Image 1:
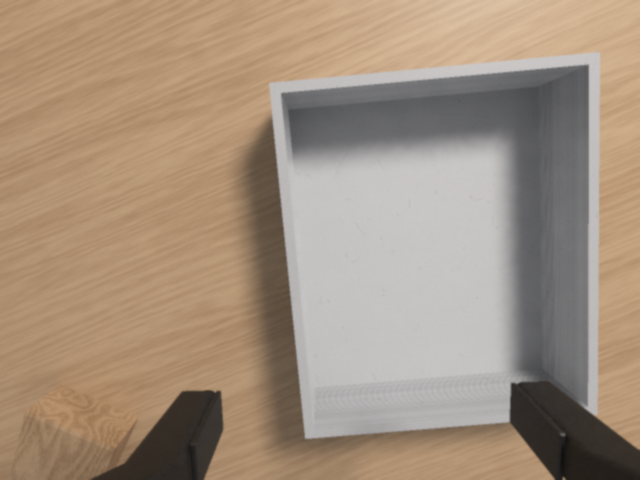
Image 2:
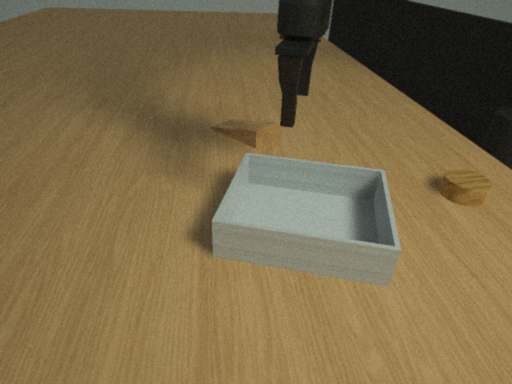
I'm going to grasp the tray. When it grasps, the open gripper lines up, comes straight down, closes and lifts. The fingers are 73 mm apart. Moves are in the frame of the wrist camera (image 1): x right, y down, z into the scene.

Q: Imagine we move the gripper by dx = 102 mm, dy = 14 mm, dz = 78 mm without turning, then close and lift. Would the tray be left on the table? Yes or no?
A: No
